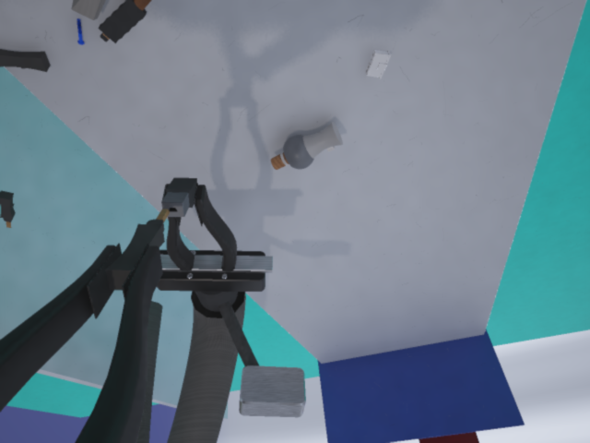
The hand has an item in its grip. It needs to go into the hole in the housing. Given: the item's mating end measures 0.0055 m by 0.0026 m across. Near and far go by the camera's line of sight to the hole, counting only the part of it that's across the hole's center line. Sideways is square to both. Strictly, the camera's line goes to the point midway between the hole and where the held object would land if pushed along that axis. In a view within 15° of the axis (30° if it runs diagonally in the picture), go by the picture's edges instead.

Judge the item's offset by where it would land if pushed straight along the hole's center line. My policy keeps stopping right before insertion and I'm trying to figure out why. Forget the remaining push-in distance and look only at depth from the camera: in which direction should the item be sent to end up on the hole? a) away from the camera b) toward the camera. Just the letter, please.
b
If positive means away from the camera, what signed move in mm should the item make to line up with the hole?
-2.5 mm
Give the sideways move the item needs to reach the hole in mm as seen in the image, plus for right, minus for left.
+3.6 mm
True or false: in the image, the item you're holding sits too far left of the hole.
True
